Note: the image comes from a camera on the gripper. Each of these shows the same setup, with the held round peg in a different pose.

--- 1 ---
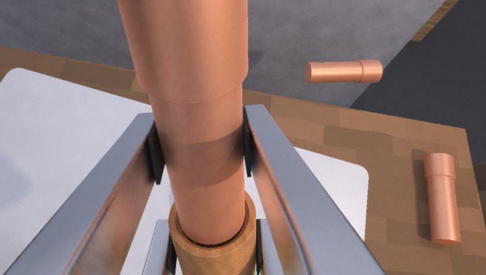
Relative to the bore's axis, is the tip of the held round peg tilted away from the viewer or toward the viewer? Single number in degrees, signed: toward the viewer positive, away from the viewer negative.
1
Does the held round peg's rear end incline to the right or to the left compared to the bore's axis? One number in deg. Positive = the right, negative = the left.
0
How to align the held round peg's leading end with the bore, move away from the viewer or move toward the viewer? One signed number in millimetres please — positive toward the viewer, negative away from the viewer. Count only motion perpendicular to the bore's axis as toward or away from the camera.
0.1
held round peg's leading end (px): [212, 213]

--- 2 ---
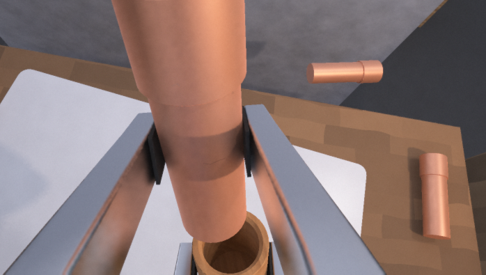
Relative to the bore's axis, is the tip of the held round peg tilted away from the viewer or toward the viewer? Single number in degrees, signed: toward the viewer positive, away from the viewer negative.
3
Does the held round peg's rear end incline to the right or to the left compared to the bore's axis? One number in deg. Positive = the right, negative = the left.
-1
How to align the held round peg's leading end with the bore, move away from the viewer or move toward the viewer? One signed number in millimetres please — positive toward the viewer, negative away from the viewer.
1.5
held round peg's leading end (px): [214, 212]

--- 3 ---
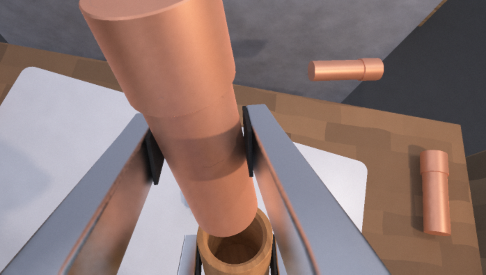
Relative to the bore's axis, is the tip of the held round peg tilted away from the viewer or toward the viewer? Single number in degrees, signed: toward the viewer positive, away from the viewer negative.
0
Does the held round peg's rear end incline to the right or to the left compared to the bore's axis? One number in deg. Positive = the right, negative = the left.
-7
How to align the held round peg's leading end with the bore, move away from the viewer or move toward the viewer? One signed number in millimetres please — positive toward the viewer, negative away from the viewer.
-0.2
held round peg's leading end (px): [225, 206]
